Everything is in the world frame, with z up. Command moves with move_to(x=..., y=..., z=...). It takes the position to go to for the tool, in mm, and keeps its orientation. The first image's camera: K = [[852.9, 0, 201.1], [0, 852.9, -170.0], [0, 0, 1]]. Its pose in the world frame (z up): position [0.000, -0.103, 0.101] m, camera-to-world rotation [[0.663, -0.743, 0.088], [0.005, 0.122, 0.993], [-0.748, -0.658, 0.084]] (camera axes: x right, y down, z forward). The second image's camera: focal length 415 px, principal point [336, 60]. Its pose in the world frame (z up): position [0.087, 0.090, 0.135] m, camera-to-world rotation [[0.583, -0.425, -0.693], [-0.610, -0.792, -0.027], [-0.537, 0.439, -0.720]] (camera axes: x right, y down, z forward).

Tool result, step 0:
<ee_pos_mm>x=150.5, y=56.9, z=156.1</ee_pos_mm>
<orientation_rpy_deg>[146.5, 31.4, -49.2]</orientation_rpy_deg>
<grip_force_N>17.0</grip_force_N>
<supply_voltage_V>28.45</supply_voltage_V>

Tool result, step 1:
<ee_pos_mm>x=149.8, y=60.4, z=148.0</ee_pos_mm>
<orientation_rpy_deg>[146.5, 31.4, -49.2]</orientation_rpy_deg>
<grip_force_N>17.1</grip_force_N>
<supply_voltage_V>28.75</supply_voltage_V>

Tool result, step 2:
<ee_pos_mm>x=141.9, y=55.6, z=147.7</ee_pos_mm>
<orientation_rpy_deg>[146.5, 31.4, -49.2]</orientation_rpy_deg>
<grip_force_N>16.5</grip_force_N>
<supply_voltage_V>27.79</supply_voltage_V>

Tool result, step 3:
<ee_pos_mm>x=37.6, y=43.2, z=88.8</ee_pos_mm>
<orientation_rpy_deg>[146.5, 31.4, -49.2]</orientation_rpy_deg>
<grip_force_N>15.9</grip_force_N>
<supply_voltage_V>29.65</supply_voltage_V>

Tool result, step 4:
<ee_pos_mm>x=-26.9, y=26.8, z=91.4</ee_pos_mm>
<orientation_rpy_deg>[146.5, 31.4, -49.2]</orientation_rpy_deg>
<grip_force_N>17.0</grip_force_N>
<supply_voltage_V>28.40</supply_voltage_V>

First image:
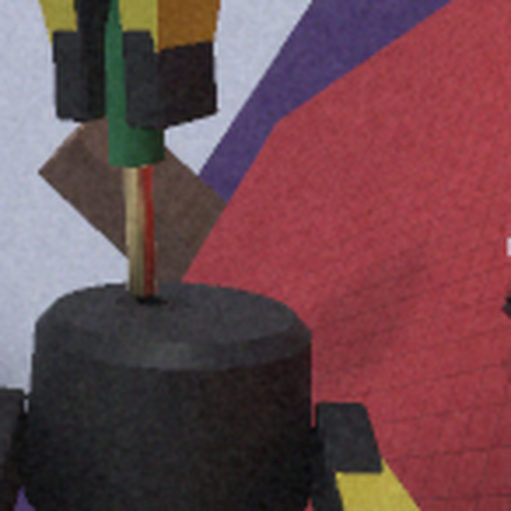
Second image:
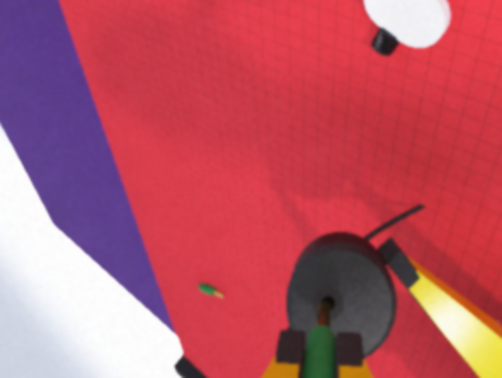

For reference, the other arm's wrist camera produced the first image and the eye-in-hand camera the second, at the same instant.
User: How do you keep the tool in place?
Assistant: move_to(x=-26.9, y=26.8, z=91.4)

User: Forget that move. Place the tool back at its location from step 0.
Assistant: move_to(x=150.5, y=56.9, z=156.1)
